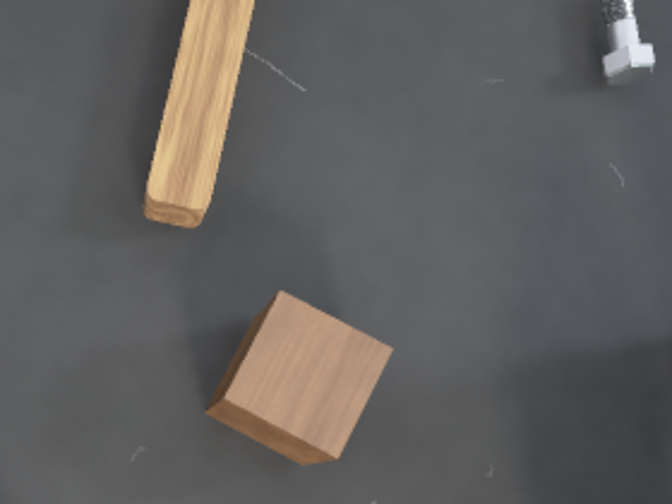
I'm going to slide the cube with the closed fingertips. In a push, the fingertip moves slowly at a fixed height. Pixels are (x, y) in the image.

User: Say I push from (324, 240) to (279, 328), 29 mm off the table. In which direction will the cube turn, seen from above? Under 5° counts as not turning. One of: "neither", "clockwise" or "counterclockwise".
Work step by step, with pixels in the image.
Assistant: In the image, it goes mostly down.
The center of mass is at (292, 382). Projected to the push's height, it's at (298, 379).
The push's line passes left of the center of mass.
Pushing down, left of the center of mass, turns it counterclockwise.
Answer: counterclockwise
